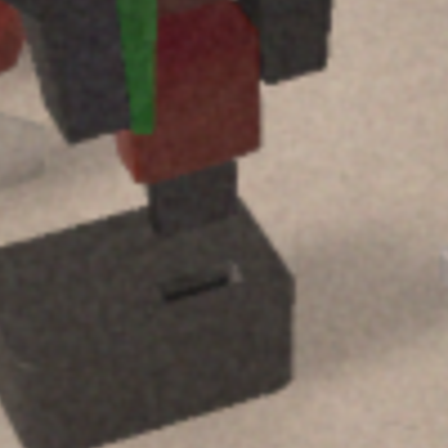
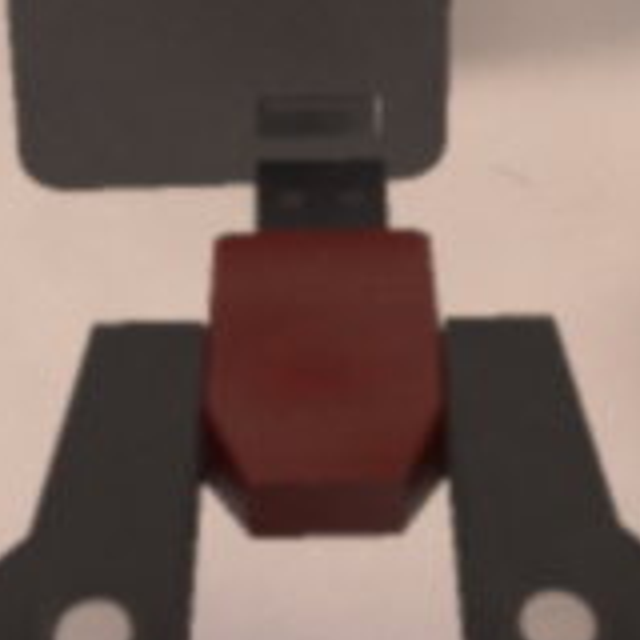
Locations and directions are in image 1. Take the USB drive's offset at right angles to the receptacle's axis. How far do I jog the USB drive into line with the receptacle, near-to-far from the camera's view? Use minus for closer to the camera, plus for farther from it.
-1 mm
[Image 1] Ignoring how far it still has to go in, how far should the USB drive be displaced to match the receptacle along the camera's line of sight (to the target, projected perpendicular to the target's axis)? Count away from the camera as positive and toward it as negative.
-1 mm
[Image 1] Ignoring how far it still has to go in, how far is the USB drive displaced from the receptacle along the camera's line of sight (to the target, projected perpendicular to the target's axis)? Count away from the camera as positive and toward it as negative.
+1 mm
